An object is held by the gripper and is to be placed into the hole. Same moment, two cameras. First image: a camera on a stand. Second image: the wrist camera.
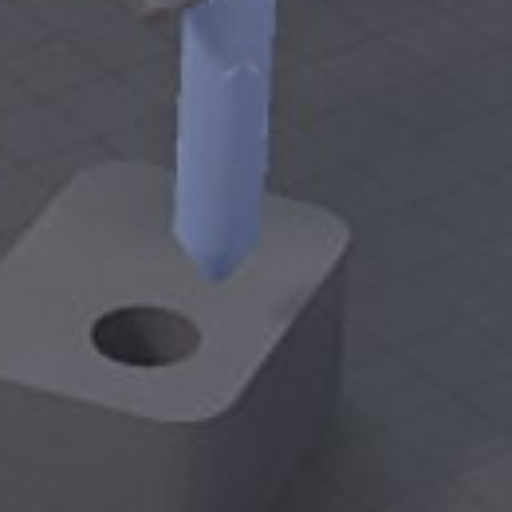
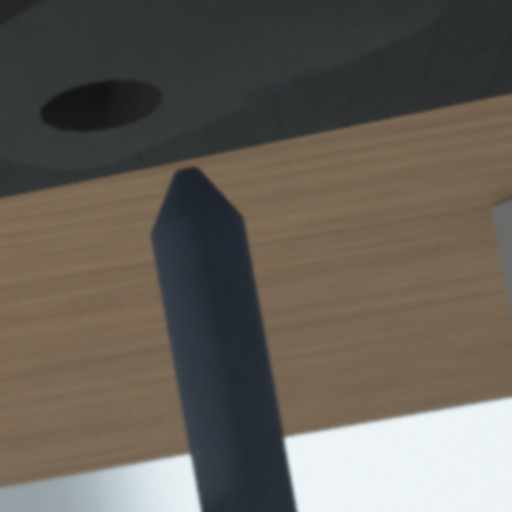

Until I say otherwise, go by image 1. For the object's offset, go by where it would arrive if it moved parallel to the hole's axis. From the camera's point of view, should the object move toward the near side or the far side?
Toward the near side.
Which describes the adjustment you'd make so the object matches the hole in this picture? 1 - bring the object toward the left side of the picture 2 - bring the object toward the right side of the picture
1
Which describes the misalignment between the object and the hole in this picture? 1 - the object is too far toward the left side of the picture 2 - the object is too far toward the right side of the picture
2
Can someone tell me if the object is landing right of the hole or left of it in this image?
It's landing right of it.
